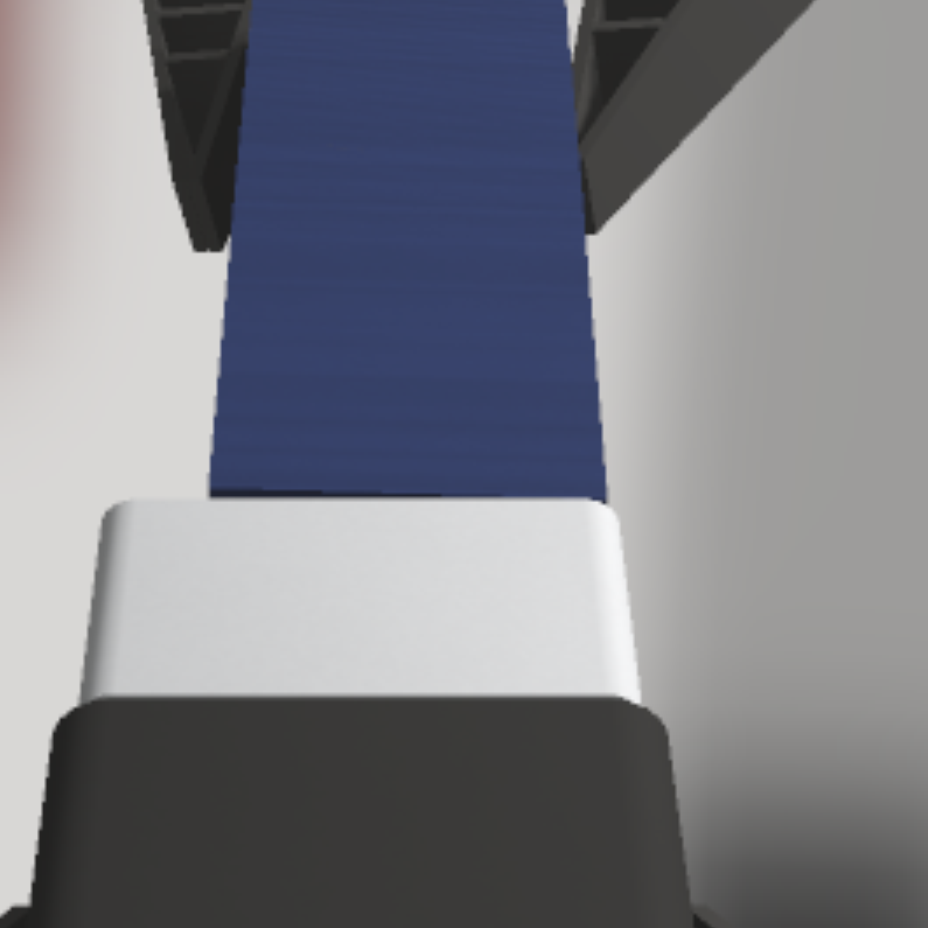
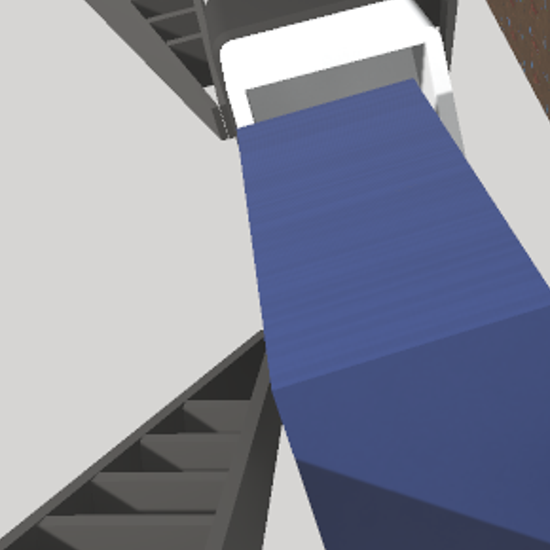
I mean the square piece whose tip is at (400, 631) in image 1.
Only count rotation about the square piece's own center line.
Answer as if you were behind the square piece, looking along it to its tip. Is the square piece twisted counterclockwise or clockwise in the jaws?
counterclockwise
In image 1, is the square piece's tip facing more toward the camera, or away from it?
toward
